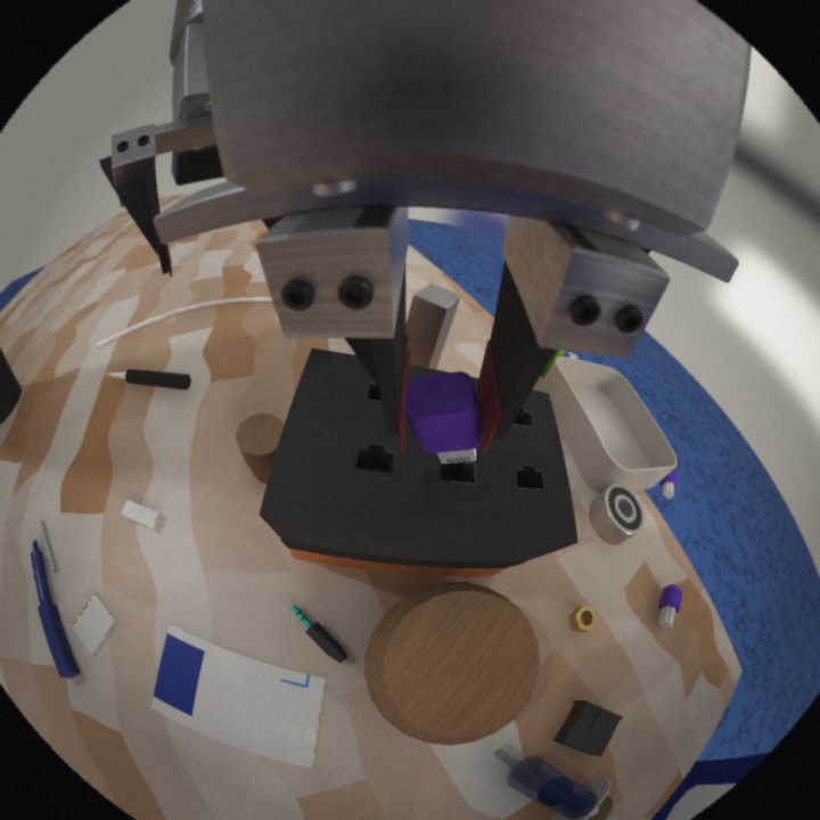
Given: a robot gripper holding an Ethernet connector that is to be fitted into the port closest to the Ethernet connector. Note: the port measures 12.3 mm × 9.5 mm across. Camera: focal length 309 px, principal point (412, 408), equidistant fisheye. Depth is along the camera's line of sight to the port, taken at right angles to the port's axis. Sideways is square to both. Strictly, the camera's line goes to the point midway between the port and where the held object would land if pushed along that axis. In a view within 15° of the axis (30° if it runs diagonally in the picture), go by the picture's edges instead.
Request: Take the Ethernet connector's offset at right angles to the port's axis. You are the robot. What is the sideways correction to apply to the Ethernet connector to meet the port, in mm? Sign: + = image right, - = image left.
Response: +3.7 mm
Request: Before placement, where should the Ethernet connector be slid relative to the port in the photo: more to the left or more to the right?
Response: It should be slid more to the right.
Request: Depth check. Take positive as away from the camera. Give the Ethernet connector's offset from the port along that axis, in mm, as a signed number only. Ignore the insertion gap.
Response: +1.2
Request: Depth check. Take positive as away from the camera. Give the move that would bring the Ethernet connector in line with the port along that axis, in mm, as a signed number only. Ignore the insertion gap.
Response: -1.2
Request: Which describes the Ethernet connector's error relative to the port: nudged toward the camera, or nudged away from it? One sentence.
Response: It's nudged away from the camera.
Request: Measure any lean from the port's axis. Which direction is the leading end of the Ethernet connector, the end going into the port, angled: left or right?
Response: right
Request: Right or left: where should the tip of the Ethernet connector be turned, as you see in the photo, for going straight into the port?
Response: left
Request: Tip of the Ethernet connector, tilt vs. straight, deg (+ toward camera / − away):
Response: -18.2°
